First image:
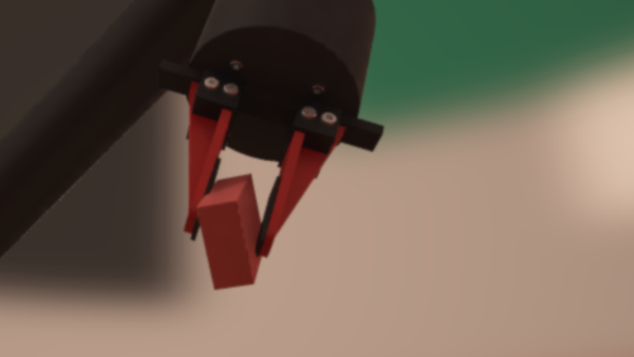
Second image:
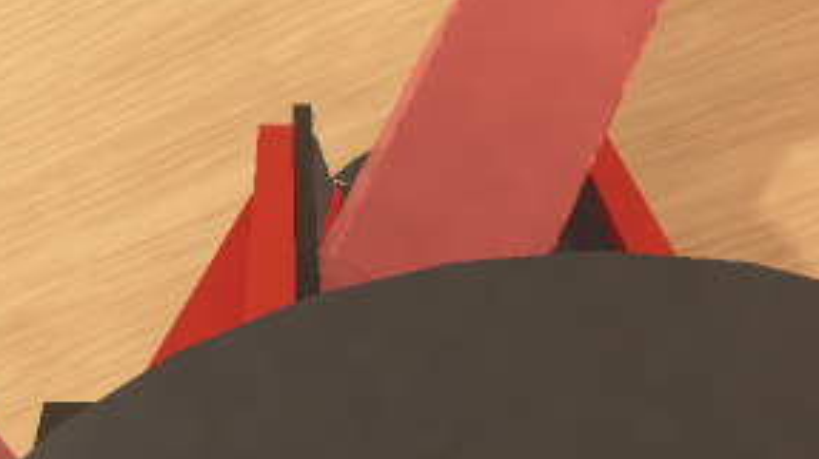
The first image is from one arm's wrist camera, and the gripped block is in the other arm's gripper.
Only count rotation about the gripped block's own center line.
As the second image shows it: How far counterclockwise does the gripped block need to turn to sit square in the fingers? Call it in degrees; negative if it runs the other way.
+29

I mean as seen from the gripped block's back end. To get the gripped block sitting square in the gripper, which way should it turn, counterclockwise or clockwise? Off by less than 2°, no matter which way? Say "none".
Counterclockwise

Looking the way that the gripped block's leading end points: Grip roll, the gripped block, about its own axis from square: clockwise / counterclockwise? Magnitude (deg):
Clockwise, 29°

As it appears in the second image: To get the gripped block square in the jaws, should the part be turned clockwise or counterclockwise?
Counterclockwise
